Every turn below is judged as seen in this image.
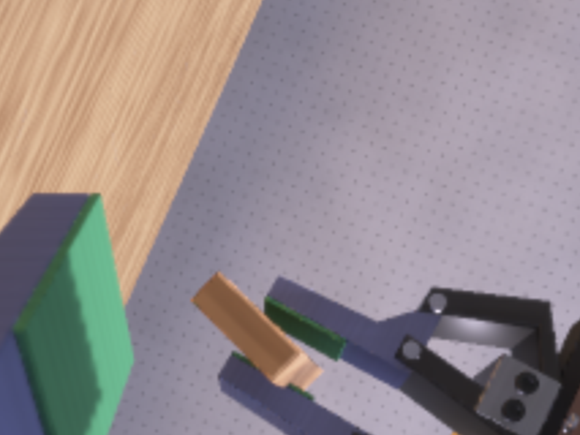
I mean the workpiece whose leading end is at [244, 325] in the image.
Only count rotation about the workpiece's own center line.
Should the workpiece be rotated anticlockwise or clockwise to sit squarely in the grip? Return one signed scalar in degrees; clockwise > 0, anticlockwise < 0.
-16
